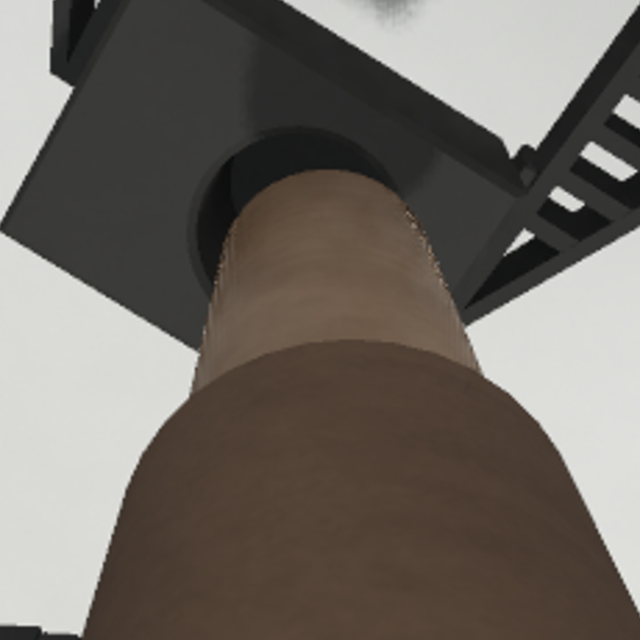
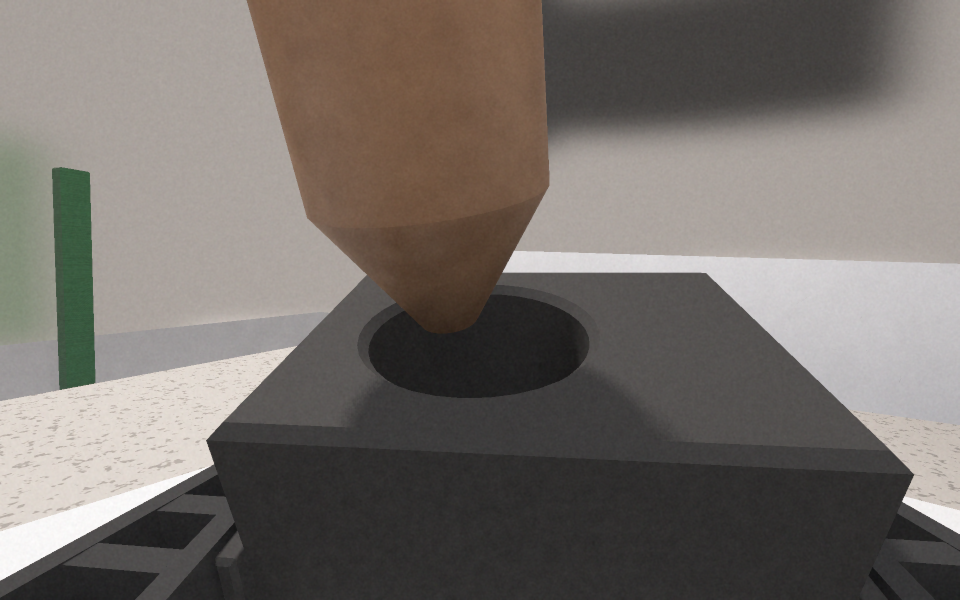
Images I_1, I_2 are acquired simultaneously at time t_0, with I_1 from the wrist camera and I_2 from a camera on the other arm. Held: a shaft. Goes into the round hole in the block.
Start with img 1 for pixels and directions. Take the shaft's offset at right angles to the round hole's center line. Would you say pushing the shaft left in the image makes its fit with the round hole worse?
No
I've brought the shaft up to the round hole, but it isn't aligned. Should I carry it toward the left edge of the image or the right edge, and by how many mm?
The left edge, 3.3 mm
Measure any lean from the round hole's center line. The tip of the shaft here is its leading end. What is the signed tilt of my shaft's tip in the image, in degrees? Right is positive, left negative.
-4.5°
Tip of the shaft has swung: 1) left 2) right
1
